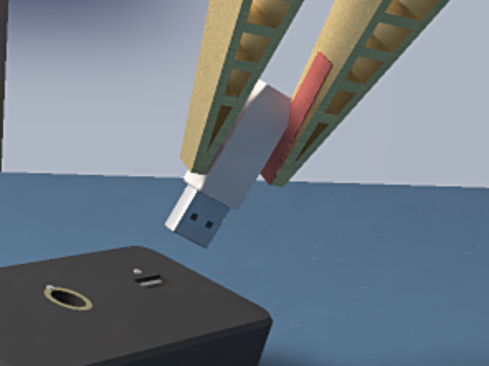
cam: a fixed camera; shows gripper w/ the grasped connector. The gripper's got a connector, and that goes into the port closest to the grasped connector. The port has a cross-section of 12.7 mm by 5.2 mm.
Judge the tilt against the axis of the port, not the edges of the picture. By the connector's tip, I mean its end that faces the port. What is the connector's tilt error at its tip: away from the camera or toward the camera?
The tip is off by 12° toward the camera.
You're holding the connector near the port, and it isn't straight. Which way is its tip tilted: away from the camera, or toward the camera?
toward
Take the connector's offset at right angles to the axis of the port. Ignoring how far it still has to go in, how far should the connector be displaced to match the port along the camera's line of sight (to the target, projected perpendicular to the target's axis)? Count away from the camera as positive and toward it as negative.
+2.0 mm
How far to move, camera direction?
2.0 mm away from the camera.
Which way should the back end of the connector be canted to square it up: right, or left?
It should be canted left.
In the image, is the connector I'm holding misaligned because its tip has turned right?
No
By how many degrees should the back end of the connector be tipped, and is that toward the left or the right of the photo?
12°, toward the left.
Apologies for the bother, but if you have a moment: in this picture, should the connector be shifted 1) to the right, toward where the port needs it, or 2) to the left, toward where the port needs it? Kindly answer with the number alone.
2
